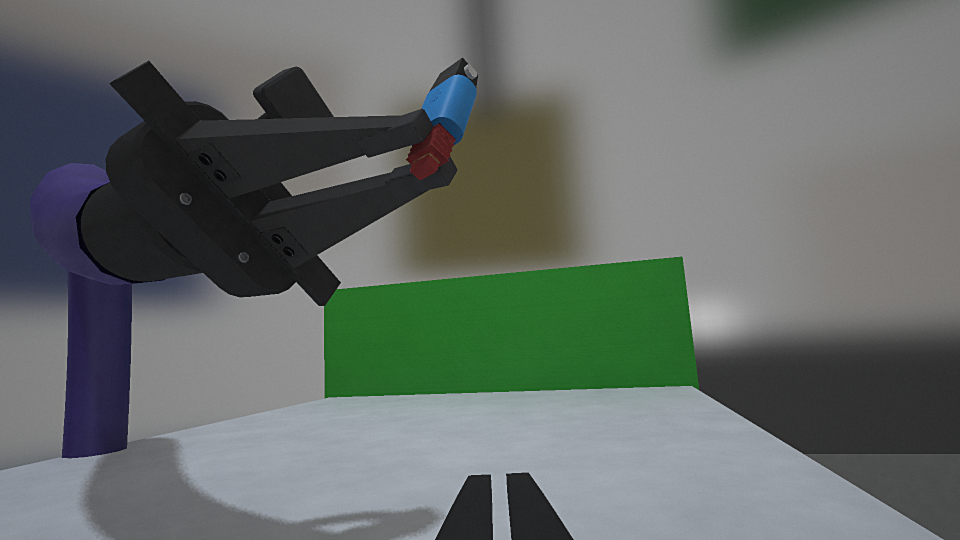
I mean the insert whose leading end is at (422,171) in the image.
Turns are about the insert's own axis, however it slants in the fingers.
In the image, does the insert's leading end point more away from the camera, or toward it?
toward
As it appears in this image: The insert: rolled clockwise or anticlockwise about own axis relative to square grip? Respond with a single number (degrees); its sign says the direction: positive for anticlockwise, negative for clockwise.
12
